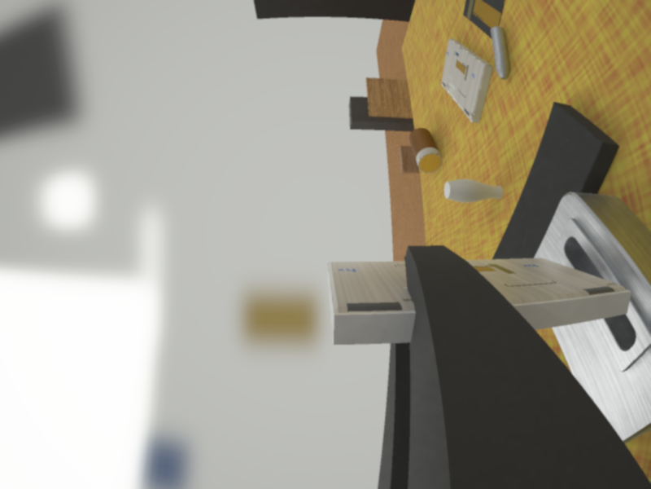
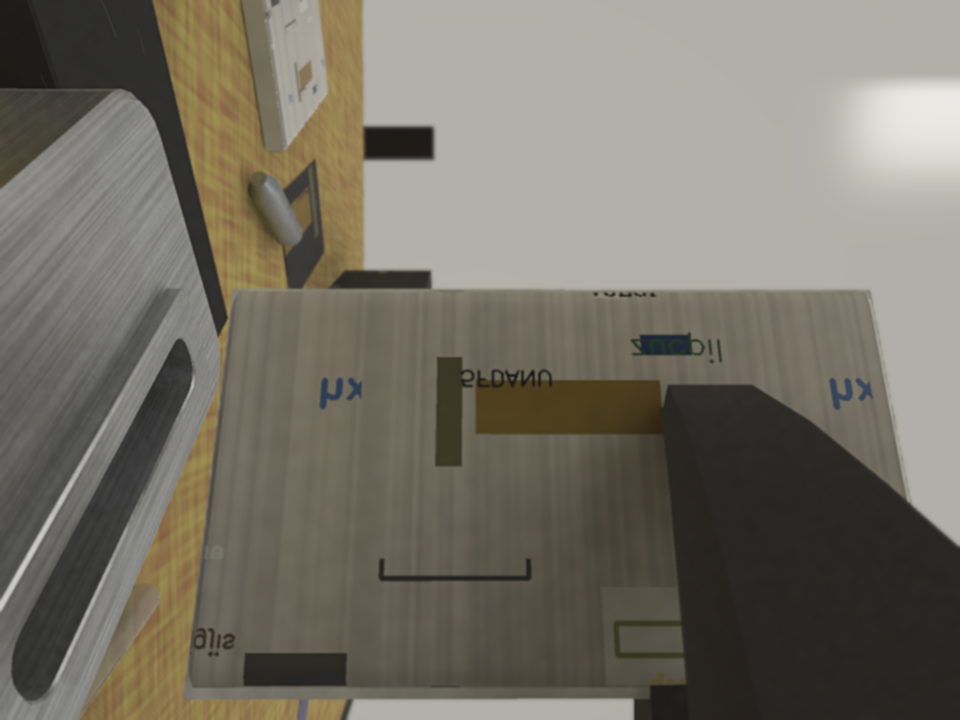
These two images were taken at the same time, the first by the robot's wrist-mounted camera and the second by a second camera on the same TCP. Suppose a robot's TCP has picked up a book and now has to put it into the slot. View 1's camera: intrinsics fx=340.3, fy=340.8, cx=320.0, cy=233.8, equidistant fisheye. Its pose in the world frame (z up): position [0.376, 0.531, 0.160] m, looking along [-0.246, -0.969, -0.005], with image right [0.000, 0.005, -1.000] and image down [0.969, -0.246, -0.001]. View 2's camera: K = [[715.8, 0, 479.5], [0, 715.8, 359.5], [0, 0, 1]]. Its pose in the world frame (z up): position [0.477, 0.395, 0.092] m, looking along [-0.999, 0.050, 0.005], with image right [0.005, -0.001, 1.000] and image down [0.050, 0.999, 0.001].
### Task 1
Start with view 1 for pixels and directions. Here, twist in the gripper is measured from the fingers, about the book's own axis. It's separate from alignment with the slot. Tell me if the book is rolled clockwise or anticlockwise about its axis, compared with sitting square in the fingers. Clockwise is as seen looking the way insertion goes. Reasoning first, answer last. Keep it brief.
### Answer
Across its leading end, its midline runs from x=576, y=291 to x=578, y=272
Square in the fingers, that would run from x=573, y=288 to x=581, y=274
So it's rolled about 32° anticlockwise
Final answer: anticlockwise
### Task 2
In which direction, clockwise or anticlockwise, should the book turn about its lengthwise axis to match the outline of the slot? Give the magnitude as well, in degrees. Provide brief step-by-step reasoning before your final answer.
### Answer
Across its leading end, its midline runs from x=576, y=291 to x=578, y=272
Matched to the slot, that would run from x=573, y=288 to x=581, y=274
So it's rolled about 32° anticlockwise
Final answer: 32° clockwise
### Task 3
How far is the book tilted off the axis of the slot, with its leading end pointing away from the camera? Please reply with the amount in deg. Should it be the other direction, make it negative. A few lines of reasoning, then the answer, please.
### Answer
Leading end at x=577, y=281
50 mm back along its center line: x=478, y=289
If it were straight, that would be at x=478, y=289
The difference has a component of 0.0 px further from the camera
At about 1.22 px/mm, that's 0.0 / 1.22 = 0.0 mm
Its rear end leans asin(0.0 / 50) = 0° that way
Final answer: 0
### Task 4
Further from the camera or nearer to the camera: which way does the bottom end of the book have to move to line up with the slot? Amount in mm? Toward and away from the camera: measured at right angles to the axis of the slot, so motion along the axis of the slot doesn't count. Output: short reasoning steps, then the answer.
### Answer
View 1: leading end at x=577, y=281, slot at x=597, y=288
View 2: leading end at x=220, y=476, slot at x=125, y=484
Let g be the gap along the axis, d the offset away from view 1's camera, and s the offset downward in view 1
s ≈ -4.0 mm
In view 1 it looks 8.9 mm out along the axis: 0.69 g + 0.73 d + 0.01 s = 8.9
In view 2 it looks 12.9 mm out along the axis: 0.9 g - 0.07 d - 0.43 s = 12.9
Solving: g = 12.5 mm, d = 0.5 mm
Final answer: 0.5 mm nearer
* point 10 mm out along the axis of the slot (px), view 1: x=582, y=290
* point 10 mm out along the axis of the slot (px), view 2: x=193, y=484
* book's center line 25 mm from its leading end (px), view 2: x=382, y=476
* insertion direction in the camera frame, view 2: [-1.00, 0.00, 0.00]
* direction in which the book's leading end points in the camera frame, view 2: [-1.00, 0.00, 0.00]
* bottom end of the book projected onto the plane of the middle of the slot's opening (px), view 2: x=138, y=476
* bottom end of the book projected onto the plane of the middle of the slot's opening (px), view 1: x=596, y=279
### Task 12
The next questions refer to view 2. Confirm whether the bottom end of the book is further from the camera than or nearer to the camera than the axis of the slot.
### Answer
further
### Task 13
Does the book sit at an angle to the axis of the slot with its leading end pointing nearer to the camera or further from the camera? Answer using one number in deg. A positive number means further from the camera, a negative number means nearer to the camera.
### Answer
0
